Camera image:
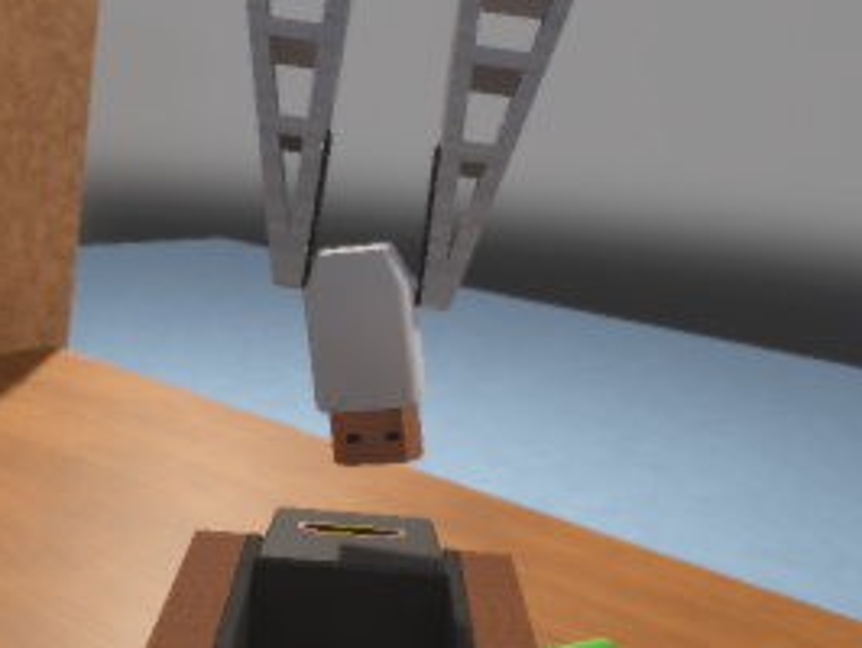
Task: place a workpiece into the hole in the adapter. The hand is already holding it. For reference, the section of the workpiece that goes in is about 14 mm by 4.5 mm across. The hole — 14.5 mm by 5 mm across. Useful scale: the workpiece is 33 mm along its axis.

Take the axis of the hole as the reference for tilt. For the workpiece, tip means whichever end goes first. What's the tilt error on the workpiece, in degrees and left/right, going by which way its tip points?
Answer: 10° right
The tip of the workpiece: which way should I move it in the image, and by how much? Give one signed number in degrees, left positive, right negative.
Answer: 10°
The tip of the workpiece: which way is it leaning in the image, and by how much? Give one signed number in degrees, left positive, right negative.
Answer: -10°
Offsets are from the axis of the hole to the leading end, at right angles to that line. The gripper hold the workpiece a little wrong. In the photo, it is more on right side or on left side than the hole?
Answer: Right side
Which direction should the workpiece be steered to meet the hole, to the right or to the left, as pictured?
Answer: It should be steered to the left.
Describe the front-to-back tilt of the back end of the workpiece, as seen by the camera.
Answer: Leaning toward the camera
